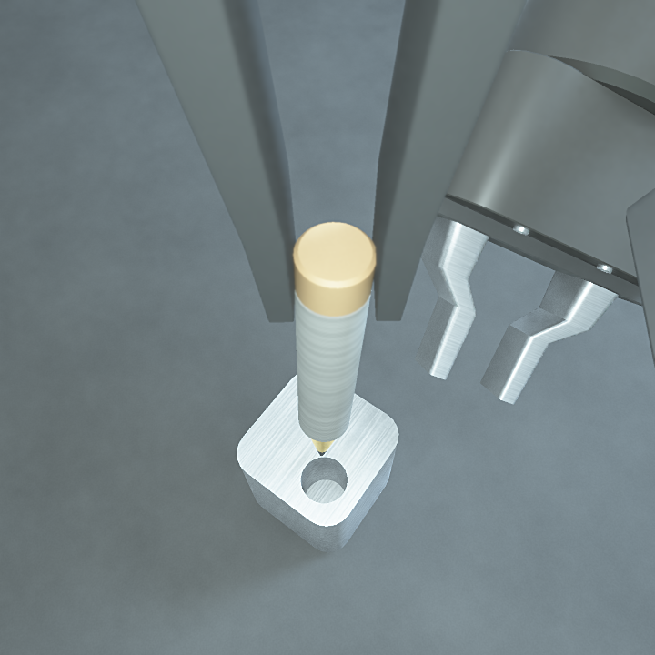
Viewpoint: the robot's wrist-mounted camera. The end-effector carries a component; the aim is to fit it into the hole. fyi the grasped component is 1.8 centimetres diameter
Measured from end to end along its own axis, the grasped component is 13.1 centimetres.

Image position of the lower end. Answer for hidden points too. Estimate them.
[321, 453]
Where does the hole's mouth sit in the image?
[324, 479]
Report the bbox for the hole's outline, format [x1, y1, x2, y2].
[300, 457, 347, 503]
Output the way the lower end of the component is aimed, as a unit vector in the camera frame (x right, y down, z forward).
[-0.03, 0.52, 0.86]
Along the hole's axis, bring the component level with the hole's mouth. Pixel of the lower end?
[321, 455]
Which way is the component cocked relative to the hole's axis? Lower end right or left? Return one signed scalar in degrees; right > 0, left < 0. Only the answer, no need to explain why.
-3
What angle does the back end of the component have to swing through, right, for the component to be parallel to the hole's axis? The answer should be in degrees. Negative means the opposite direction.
-3
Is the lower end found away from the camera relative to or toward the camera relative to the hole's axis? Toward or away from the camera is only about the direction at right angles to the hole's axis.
Away
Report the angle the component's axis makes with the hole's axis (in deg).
3°
